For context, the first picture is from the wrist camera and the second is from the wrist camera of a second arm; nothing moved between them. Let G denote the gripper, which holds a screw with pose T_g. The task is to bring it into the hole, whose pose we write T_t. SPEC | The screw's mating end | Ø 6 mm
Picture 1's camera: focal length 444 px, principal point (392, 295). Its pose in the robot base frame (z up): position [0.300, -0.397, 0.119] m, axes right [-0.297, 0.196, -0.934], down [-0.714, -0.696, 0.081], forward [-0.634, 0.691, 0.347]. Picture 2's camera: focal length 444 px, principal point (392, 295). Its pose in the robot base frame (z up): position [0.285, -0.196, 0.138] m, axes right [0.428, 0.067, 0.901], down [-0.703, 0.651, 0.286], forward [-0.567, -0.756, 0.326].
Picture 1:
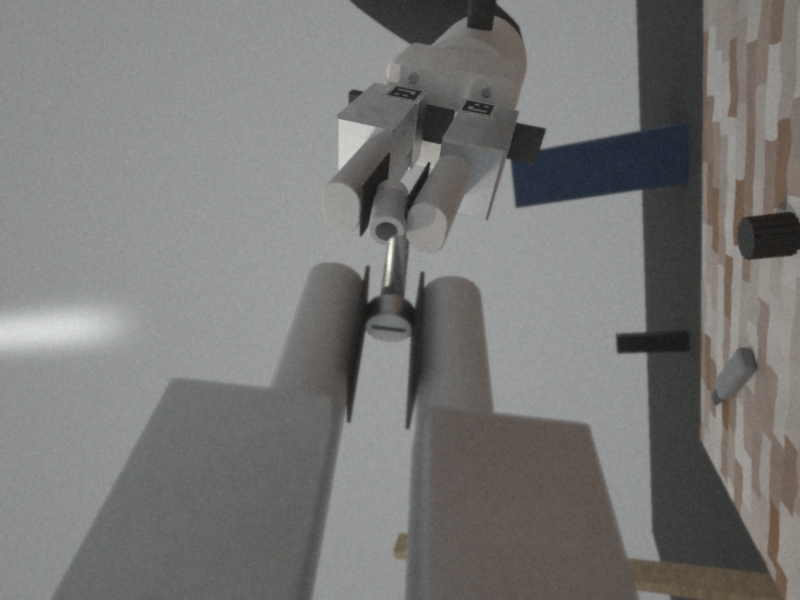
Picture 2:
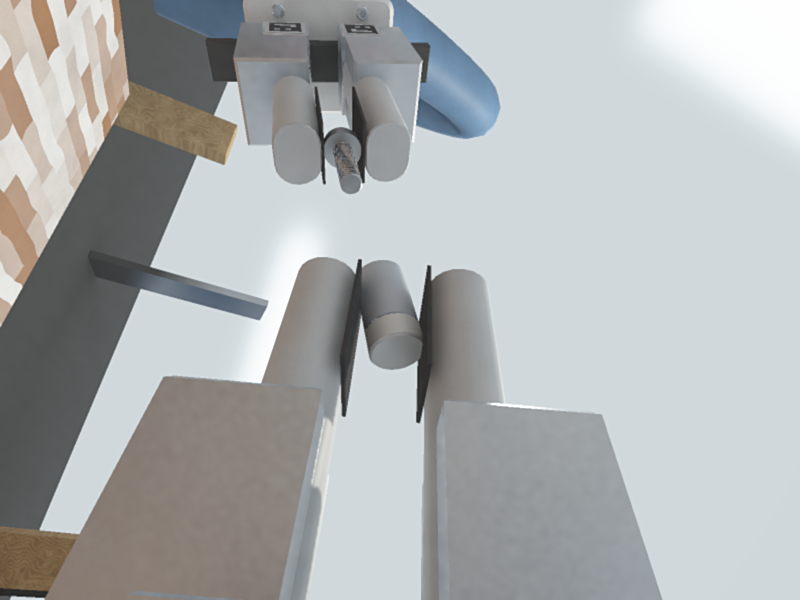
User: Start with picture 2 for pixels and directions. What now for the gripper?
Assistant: Tilt the screw's back end 5.0° toward the camera, pivoting on its tip. Shift the screw 1.4 mm right and 13.6 mm away from the camera. Then slide it straight in.
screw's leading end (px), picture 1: (398, 242)
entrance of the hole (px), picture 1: (386, 231)
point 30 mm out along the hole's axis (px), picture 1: (377, 293)
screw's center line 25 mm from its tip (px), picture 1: (390, 314)
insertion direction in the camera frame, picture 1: [0.07, -0.68, 0.73]
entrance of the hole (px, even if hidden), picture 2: (379, 278)
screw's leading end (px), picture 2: (351, 184)
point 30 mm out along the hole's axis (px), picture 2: (363, 211)
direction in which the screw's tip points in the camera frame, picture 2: [0.18, 0.62, -0.77]
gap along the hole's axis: 23.1 mm
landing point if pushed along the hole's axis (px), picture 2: (363, 236)
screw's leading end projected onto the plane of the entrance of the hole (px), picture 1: (403, 198)
